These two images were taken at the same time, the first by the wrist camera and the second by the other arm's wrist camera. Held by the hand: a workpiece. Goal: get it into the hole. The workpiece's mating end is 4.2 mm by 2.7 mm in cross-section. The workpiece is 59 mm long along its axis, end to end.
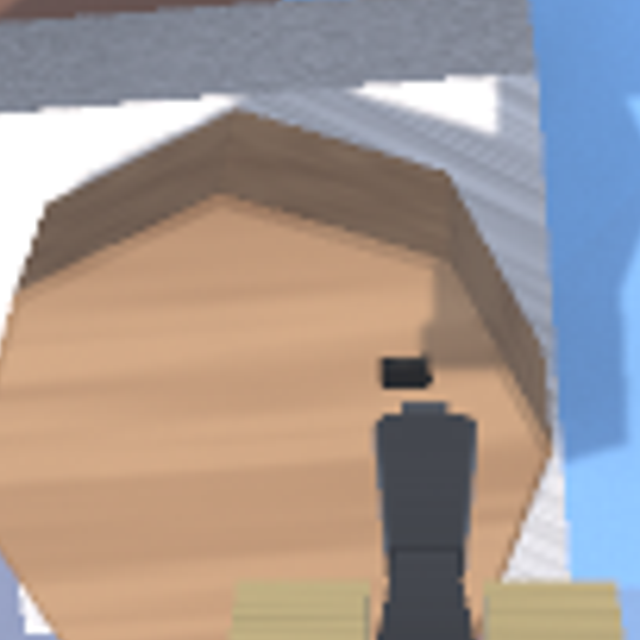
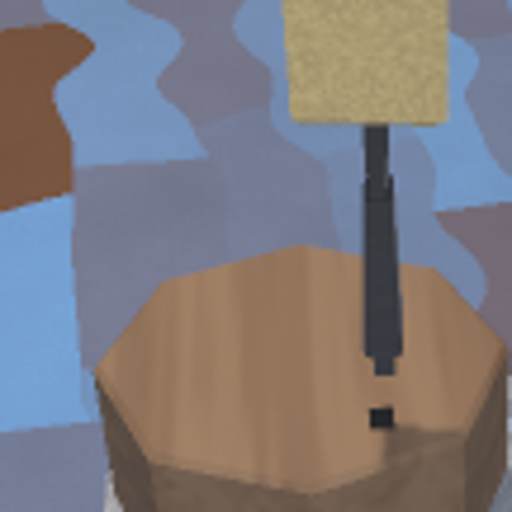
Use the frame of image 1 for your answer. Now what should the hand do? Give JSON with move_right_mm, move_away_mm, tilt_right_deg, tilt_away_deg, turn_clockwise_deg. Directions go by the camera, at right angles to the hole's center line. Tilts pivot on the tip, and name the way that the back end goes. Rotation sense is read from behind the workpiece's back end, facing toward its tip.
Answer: {"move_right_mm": -1.9, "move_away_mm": 0.8, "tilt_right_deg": 0, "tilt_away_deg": 0, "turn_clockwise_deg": -5}
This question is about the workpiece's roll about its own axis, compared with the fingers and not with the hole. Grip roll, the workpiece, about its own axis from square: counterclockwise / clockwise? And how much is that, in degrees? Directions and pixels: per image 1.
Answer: Can't tell exactly from this view: probably between 16.0° clockwise and 19.0° counterclockwise. A closer look or another angle would help.
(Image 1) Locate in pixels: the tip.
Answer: [425, 415]
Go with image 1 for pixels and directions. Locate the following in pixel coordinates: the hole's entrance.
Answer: [405, 373]
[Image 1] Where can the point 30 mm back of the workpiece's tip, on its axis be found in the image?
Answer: [425, 583]
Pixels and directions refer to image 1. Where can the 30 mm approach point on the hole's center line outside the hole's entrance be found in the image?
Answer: [402, 527]
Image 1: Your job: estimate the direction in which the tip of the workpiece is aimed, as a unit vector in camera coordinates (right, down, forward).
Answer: [0.00, -0.45, 0.89]
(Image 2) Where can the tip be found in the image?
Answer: [385, 365]
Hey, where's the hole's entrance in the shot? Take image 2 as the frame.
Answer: [381, 418]
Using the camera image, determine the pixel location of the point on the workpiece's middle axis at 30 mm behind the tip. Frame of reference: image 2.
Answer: [377, 164]
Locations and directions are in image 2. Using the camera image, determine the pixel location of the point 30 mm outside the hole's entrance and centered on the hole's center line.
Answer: [374, 230]
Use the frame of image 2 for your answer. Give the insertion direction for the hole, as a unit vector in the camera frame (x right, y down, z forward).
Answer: [-0.05, 0.76, 0.64]
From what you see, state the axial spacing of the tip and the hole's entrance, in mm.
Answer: 10.6 mm
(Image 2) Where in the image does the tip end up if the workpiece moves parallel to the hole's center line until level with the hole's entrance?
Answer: [387, 427]
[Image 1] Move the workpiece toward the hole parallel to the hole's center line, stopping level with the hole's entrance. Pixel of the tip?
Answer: [425, 365]
